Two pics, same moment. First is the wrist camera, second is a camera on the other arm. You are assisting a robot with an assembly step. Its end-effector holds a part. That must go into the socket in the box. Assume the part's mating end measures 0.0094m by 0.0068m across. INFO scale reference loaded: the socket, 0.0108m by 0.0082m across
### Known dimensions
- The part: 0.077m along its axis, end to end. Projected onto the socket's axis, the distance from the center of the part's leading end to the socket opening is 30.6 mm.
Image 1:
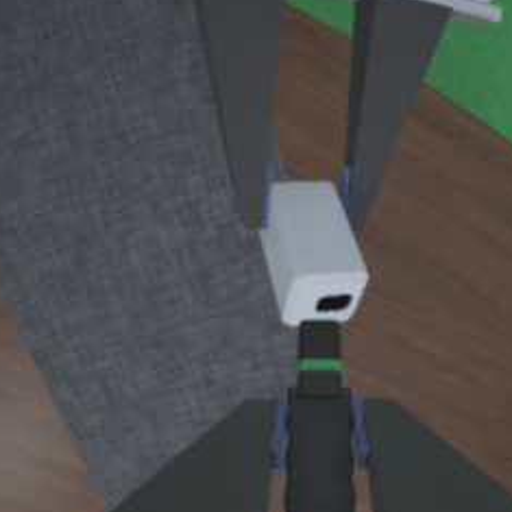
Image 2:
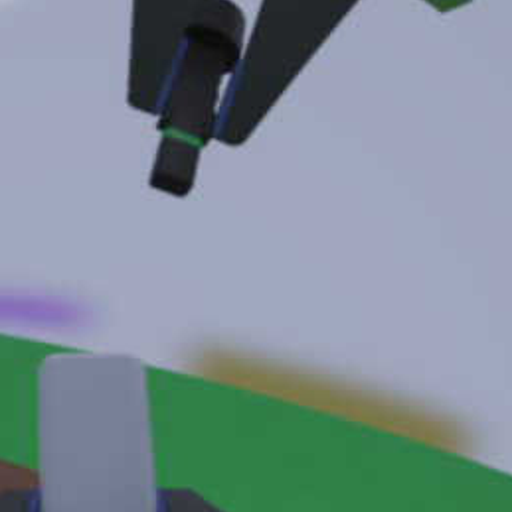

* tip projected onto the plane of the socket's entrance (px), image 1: [289, 230]
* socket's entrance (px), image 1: [333, 303]
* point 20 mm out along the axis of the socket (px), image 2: [76, 306]
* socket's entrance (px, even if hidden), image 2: [79, 373]

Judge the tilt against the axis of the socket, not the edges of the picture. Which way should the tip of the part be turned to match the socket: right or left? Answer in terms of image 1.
Left

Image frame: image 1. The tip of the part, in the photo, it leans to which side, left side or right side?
right

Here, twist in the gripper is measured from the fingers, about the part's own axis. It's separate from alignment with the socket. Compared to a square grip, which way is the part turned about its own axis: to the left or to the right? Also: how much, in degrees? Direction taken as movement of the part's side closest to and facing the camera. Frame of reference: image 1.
0 deg
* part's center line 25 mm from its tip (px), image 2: [187, 115]
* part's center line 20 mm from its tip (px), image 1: [319, 400]

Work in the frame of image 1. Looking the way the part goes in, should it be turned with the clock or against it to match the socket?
With it

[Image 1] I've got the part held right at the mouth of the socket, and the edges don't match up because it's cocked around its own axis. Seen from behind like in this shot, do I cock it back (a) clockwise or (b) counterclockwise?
a
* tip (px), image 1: [319, 328]
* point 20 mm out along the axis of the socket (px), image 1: [351, 357]

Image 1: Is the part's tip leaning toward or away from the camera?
It's leaning away from the camera.

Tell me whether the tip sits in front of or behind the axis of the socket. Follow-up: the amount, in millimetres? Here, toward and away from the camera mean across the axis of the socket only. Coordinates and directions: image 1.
40 mm in front

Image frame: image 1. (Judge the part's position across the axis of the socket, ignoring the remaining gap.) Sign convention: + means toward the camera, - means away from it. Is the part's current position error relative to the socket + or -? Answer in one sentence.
The error is +.
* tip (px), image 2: [170, 185]
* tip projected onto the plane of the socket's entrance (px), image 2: [189, 293]
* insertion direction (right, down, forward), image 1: [-0.26, -0.87, 0.41]
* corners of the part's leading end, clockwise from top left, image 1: [299, 319], [339, 319], [338, 338], [300, 338]

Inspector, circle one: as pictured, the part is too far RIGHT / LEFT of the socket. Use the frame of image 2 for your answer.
Right

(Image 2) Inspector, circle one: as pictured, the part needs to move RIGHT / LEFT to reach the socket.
Left
